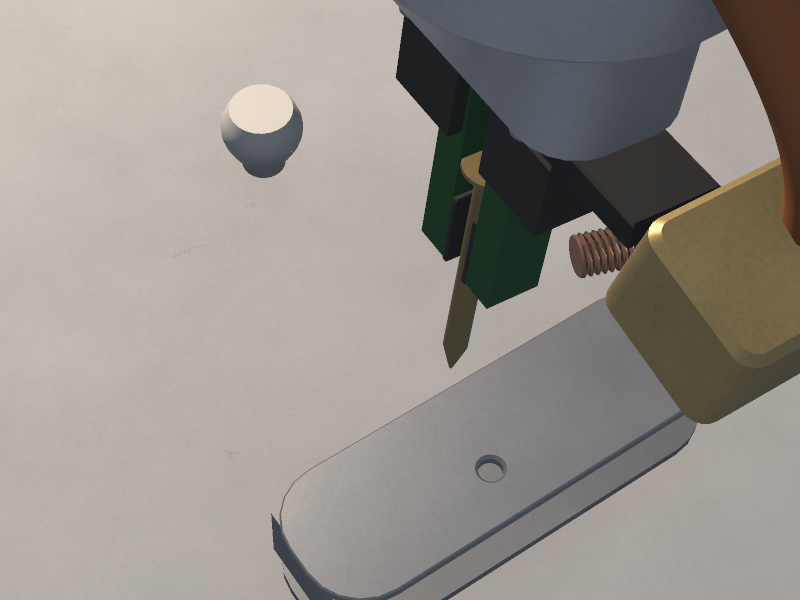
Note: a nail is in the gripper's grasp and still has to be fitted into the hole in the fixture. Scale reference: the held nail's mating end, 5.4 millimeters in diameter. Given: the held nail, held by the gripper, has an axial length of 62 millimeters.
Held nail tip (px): x=450, y=366
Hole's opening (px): x=490, y=468
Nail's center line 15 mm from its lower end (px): x=459, y=323
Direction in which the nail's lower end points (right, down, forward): [-0.10, 0.63, 0.77]
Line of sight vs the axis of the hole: 28.6°
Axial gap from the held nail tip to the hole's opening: 34.2 mm
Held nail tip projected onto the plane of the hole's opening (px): x=442, y=444

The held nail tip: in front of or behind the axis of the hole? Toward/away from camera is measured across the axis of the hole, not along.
Behind

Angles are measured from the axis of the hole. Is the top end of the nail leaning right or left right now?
Right

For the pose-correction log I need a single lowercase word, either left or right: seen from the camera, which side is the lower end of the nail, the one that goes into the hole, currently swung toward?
left

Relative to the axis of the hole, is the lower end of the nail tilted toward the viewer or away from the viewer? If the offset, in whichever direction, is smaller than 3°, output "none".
Toward

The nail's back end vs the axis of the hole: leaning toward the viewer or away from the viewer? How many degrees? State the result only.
6.3° away
